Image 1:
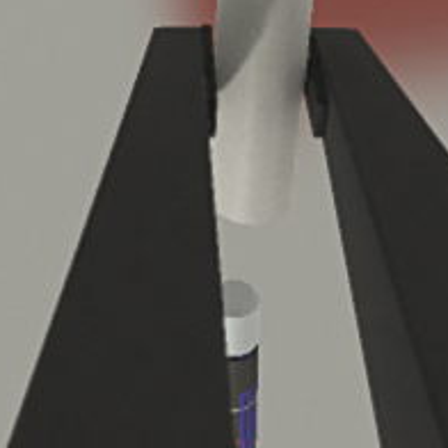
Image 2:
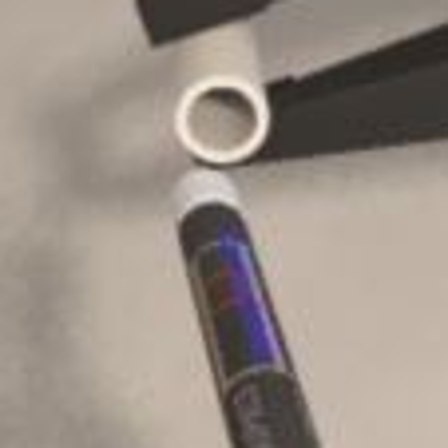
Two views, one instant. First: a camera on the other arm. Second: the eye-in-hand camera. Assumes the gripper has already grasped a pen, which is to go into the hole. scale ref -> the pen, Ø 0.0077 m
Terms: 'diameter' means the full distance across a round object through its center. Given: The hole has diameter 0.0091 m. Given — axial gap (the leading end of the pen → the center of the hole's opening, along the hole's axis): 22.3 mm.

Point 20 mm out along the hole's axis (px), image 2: (230, 185)
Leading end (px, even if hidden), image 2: (201, 196)
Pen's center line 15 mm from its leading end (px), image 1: (233, 369)
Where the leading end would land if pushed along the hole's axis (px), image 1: (242, 176)
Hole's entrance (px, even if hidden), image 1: (250, 193)
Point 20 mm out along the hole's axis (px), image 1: (242, 300)
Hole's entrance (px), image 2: (222, 119)

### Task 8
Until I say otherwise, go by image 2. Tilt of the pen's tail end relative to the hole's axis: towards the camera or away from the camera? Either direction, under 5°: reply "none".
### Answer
none

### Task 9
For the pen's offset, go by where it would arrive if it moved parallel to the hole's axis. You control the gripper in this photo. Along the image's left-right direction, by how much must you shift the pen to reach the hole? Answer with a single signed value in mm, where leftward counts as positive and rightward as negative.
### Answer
-3.4 mm

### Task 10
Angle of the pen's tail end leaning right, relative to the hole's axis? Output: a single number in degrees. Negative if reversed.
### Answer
4.9
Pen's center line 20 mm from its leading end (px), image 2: (226, 278)
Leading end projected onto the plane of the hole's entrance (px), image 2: (195, 121)
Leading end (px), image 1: (234, 293)
